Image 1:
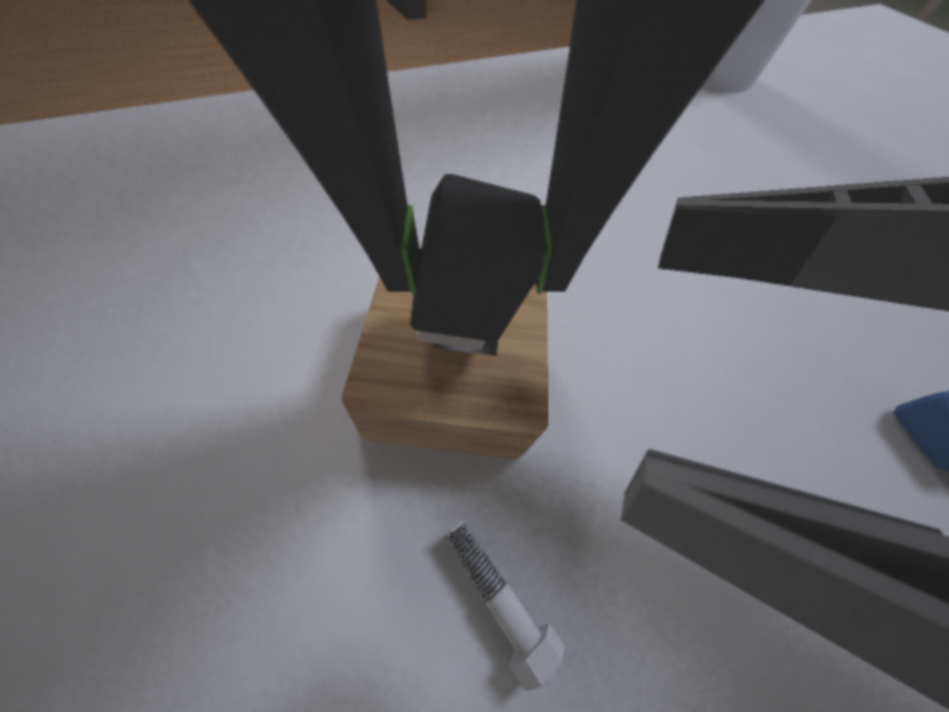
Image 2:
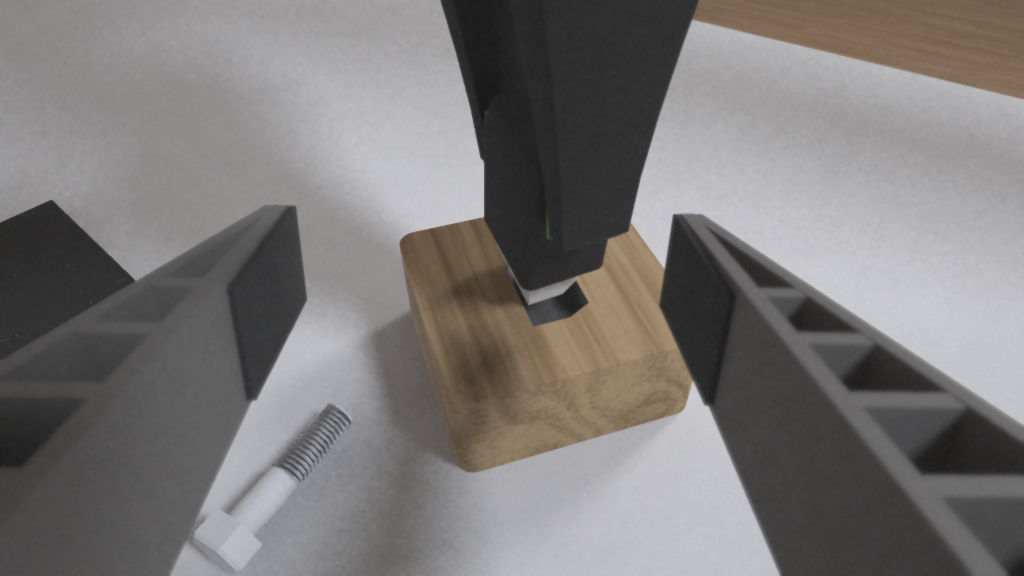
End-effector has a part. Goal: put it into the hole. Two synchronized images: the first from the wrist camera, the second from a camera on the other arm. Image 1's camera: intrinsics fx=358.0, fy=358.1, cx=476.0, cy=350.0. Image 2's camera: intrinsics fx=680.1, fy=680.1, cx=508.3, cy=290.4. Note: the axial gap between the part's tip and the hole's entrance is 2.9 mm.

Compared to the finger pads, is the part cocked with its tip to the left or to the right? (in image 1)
left
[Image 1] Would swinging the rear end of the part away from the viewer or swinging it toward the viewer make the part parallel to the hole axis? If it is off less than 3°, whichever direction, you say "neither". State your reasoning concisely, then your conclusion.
If it were straight, the part would be seen about 35° from end-on
It's seen about 35° from end-on
Its rear end leans 35 - 35 = 0°
So: neither
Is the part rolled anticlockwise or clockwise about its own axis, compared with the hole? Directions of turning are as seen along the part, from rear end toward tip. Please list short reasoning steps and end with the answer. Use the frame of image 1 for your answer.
Across its tip, its midline runs from (418, 320) to (480, 329)
Matched to the hole, that would run from (419, 317) to (480, 332)
So it's rolled about 5° anticlockwise
So: anticlockwise
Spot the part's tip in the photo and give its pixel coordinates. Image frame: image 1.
(450, 325)
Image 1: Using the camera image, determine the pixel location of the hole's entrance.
(467, 331)
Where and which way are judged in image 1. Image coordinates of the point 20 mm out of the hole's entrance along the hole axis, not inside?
(474, 292)
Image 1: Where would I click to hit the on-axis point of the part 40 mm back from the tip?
(486, 230)
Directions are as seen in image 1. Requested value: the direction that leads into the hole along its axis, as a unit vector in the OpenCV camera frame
[-0.12, 0.51, 0.85]
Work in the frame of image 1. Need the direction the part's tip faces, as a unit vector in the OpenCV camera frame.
[-0.27, 0.47, 0.84]
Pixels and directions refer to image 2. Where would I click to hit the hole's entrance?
(548, 290)
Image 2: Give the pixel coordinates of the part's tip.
(539, 266)
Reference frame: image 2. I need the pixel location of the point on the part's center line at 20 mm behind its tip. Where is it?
(544, 210)
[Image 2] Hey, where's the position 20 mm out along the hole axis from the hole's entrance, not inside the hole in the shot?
(551, 227)
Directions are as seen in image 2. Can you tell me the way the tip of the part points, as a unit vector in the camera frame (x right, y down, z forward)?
[-0.03, 0.60, 0.80]
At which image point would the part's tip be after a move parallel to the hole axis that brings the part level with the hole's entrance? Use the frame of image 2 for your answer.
(539, 275)
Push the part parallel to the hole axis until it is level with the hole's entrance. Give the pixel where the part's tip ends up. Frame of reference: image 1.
(449, 330)
